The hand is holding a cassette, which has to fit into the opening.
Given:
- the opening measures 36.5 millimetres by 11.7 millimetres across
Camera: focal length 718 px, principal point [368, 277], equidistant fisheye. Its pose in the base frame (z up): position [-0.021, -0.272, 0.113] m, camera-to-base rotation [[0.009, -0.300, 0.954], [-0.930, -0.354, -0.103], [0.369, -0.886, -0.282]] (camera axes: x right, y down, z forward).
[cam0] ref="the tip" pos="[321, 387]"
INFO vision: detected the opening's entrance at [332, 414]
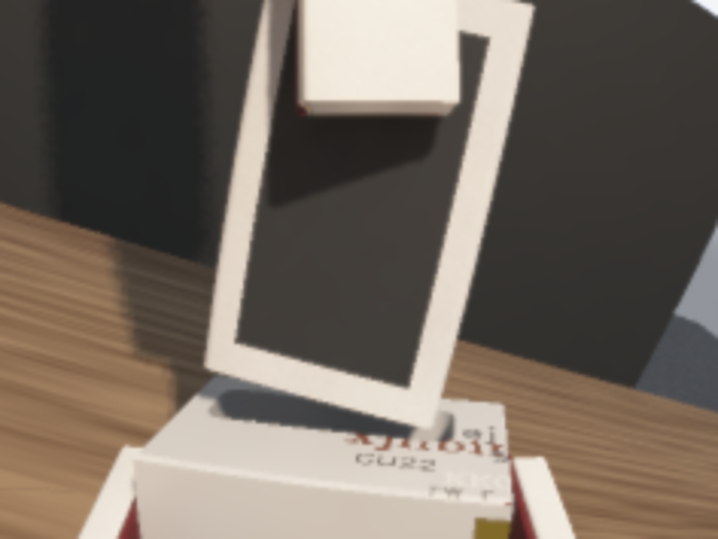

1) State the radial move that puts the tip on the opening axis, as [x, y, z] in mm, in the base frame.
[2.4, -1.6, 0.3]
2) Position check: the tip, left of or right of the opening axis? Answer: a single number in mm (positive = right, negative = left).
-1.7
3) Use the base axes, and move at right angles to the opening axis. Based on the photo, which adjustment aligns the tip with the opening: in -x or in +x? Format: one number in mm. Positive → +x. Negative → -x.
2.4
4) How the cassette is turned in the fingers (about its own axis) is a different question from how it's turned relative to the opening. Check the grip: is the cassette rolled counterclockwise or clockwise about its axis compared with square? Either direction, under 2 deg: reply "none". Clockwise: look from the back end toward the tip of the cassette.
clockwise
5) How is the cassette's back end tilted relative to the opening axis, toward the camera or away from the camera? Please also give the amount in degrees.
toward, 3.9 deg
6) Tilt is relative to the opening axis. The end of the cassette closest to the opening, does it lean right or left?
It leans left.
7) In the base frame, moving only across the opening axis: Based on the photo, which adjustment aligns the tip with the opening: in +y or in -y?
-y
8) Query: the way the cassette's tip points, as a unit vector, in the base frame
[-0.03, -0.18, -0.98]
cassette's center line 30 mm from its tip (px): [362, 181]
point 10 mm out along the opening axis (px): [334, 351]
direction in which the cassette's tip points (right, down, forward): [-0.20, 0.94, 0.27]
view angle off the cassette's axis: 64.9 deg
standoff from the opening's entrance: 5.3 mm
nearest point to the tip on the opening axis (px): [333, 381]
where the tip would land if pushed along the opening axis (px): [320, 420]
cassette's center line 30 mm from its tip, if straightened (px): [328, 175]
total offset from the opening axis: 2.9 mm
